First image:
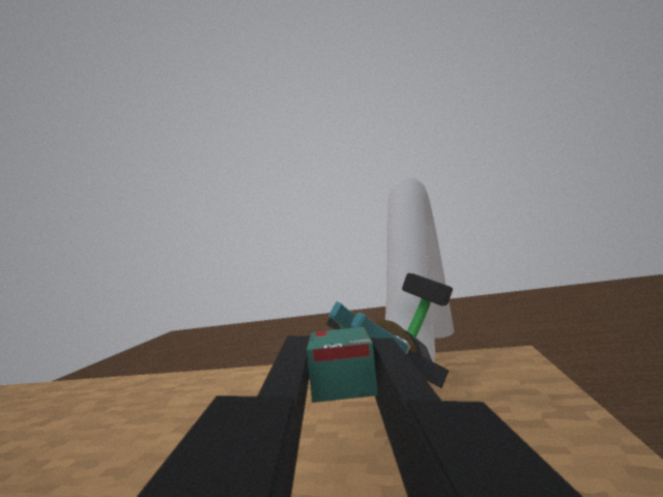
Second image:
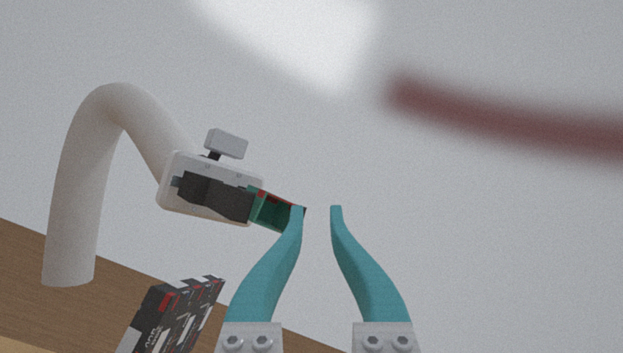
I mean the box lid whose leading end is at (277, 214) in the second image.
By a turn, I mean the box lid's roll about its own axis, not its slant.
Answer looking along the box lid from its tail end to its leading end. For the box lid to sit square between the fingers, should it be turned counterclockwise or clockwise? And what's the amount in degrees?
clockwise, 7 degrees

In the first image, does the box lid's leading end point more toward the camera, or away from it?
away

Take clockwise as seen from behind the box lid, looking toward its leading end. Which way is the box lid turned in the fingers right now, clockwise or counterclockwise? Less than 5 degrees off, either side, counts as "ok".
counterclockwise
